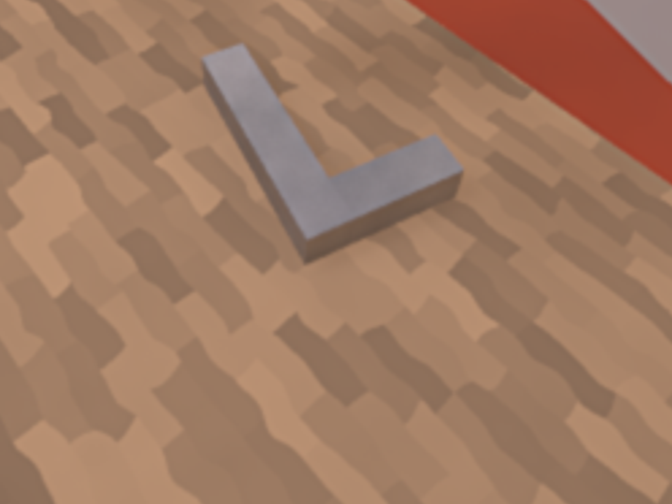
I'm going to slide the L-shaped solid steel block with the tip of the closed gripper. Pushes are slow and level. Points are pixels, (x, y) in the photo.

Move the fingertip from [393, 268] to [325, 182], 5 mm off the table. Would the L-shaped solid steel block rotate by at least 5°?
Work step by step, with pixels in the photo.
In the photo, it goes mostly up.
The center of mass is at [310, 158]. Projected to the push's height, it's at [310, 164].
The push's line passes through the center of mass.
Pushing up, through the center of mass, slides it with almost no turn.
Answer: No.
